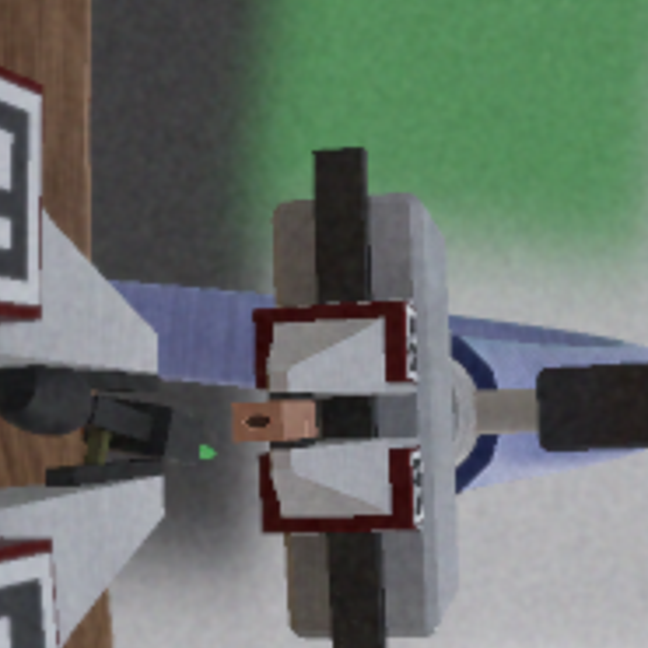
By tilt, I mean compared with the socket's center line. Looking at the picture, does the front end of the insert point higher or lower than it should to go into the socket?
lower
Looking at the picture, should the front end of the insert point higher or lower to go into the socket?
higher
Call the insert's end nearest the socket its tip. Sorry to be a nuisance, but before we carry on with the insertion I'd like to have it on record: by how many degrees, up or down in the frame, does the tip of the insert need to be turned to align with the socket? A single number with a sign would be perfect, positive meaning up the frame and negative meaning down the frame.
+9°
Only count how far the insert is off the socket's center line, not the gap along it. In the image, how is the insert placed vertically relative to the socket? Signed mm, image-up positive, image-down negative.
-3.6 mm
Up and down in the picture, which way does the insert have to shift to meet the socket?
Up
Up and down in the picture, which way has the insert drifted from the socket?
Down
